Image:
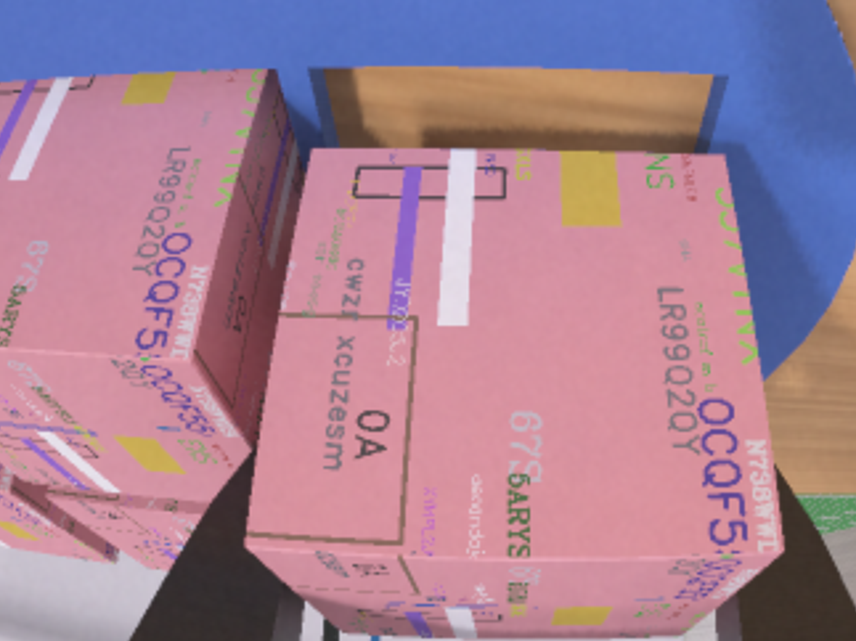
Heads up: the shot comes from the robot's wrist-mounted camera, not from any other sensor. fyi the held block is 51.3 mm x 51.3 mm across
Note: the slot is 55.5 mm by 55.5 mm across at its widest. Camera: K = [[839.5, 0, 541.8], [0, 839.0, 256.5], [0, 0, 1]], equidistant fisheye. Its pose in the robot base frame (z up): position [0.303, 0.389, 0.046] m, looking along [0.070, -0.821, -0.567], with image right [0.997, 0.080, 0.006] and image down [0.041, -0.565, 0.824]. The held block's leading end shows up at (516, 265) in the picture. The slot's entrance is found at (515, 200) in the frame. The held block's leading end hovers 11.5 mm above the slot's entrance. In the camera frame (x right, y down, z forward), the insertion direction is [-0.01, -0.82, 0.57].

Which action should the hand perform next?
It's lined up and straight, so guide it straight in.
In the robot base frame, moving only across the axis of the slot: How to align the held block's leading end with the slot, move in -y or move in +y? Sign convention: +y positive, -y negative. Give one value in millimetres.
0.7
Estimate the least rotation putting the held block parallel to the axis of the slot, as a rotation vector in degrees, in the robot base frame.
[0, 0, 0]
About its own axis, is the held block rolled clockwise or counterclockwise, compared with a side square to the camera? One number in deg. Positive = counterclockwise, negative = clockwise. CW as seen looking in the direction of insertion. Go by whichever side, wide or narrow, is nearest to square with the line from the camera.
0
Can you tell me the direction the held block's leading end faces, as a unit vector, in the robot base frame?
[0.00, 0.00, -1.00]
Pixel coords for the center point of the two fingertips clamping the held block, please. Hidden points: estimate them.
(516, 467)
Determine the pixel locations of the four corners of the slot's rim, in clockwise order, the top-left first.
(307, 67), (729, 75), (665, 297), (362, 293)
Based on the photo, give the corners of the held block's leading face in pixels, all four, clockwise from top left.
(312, 147), (724, 153), (661, 349), (367, 345)
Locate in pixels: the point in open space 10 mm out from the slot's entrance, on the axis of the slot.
(514, 254)
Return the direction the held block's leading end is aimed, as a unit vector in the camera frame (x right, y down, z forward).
[-0.01, -0.82, 0.57]
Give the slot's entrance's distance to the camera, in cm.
12.9 cm
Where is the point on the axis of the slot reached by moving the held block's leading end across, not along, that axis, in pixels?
(514, 262)
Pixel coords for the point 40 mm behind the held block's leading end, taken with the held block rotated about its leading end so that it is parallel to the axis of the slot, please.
(513, 532)
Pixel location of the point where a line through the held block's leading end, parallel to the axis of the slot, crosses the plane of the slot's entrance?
(516, 203)
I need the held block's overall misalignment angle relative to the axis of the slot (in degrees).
0 degrees
